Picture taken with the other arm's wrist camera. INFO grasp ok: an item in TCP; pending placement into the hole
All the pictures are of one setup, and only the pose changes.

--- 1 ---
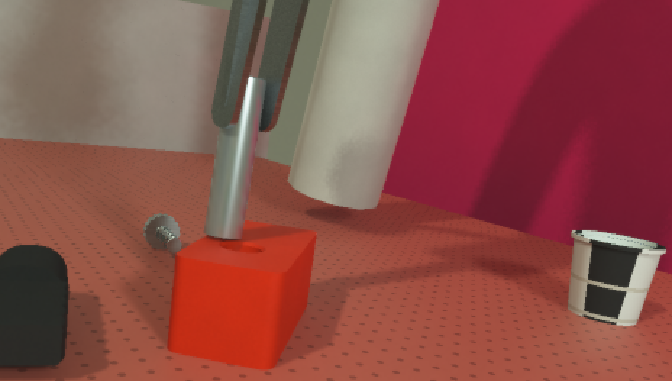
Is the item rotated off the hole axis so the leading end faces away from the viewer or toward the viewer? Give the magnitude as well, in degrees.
Toward, 4°

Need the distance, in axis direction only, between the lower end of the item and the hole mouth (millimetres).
1.4 mm

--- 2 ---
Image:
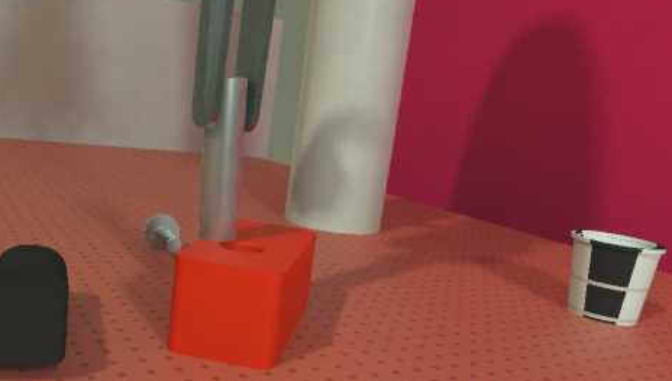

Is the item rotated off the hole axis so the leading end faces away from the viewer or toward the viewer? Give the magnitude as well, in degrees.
Away, 2°

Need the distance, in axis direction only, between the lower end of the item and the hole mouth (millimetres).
0.5 mm

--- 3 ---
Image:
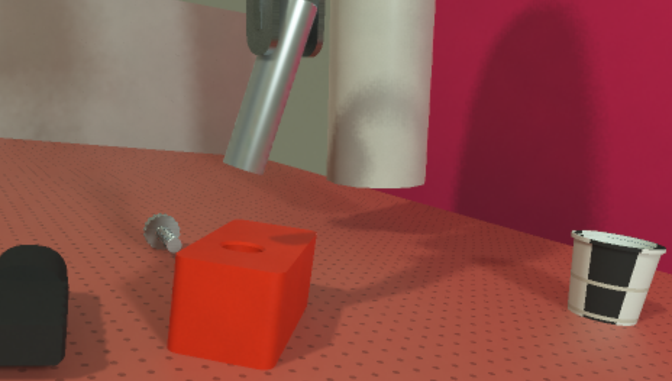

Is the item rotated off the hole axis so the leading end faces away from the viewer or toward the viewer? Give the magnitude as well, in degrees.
Toward, 3°

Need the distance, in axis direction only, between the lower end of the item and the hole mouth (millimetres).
28.6 mm

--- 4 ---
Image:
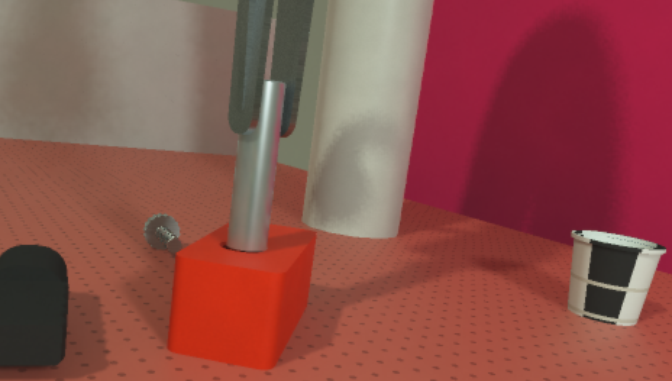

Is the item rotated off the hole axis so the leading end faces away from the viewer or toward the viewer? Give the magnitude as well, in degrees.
Toward, 2°

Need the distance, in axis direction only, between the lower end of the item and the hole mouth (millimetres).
0.4 mm

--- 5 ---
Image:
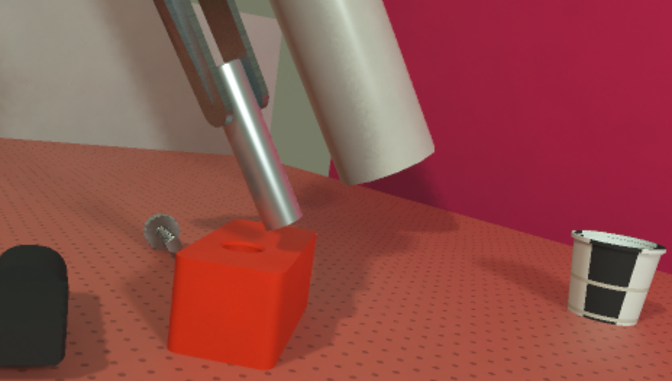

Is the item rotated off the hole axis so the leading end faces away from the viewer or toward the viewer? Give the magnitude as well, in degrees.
Away, 1°

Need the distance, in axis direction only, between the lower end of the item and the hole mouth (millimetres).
10.6 mm

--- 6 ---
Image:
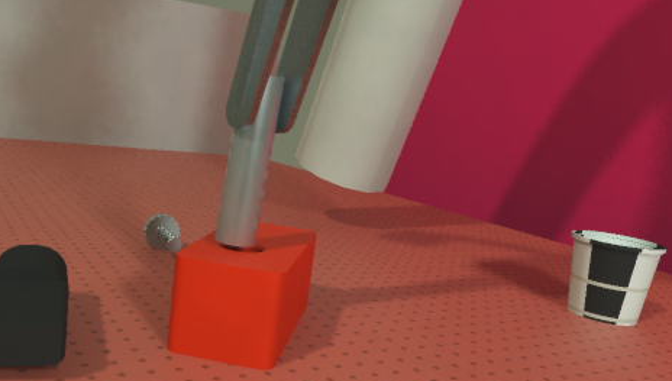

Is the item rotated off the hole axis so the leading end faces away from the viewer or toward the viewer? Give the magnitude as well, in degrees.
Away, 1°

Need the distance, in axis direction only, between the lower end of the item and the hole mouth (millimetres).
2.5 mm

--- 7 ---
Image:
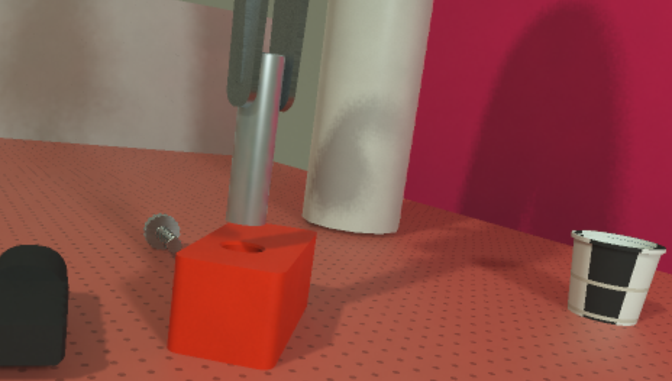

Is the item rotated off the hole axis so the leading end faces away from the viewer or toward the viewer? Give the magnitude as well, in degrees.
0°

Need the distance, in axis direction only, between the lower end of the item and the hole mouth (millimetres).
9.3 mm

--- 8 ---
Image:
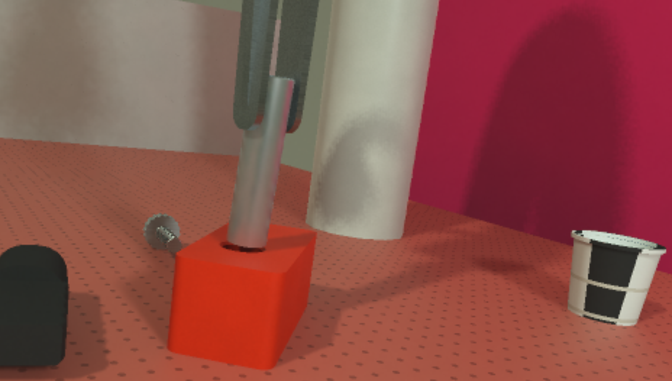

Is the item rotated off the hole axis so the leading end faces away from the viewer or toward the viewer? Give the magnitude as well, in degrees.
Away, 3°

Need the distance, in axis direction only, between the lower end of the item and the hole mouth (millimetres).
2.4 mm
